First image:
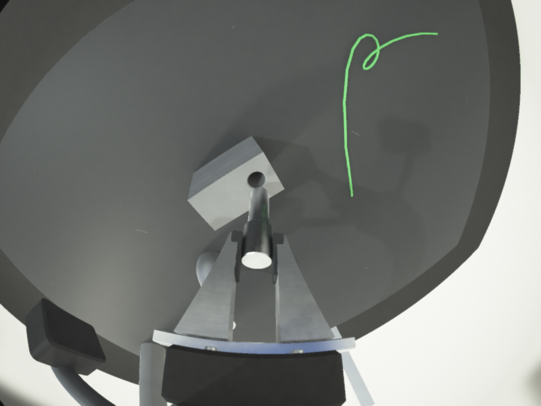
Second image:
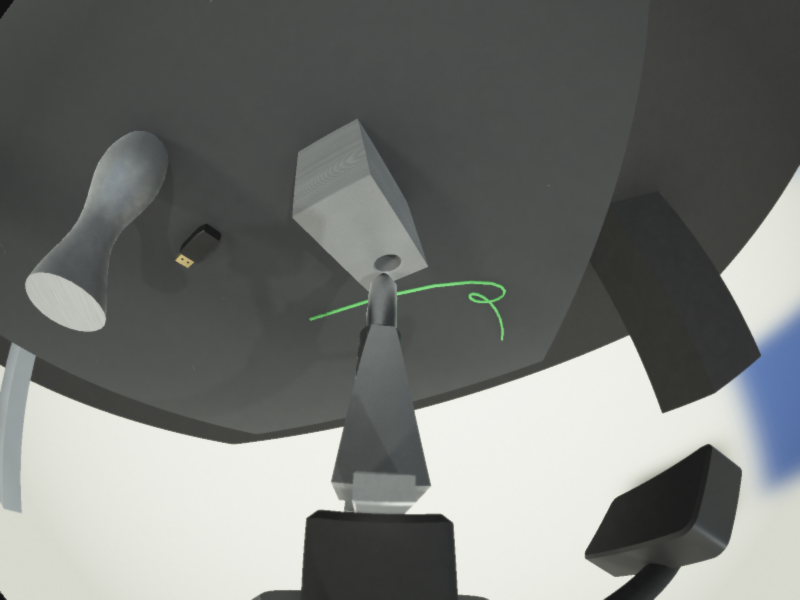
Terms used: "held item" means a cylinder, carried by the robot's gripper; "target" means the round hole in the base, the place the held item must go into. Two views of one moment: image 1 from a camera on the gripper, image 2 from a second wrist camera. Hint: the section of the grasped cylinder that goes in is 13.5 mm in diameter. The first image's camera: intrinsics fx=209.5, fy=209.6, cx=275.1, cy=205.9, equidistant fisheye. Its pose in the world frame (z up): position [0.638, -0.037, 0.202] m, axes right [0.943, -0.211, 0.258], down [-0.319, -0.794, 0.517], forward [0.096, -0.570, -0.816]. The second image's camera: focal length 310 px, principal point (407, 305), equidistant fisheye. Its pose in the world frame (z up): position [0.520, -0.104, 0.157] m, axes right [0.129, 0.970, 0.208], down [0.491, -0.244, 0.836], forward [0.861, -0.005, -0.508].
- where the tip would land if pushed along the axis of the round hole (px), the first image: (258, 184)
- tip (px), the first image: (260, 188)
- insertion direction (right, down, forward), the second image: [-0.21, -0.84, 0.51]
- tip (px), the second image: (383, 277)
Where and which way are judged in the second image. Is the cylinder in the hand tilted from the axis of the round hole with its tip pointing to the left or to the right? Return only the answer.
right
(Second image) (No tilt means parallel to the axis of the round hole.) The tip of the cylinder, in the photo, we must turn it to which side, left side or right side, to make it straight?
left
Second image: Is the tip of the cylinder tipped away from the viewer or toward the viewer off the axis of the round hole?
away
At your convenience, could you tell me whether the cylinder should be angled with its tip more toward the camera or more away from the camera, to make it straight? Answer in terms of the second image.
Toward
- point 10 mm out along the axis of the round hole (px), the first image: (259, 186)
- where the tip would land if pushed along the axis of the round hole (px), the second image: (381, 266)
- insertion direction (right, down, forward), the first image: [-0.26, -0.52, 0.82]
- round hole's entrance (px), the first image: (256, 180)
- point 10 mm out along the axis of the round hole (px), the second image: (391, 279)
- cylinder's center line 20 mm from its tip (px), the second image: (382, 304)
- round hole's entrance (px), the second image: (388, 264)
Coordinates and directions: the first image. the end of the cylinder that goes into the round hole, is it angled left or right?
right
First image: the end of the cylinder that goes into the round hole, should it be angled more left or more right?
left
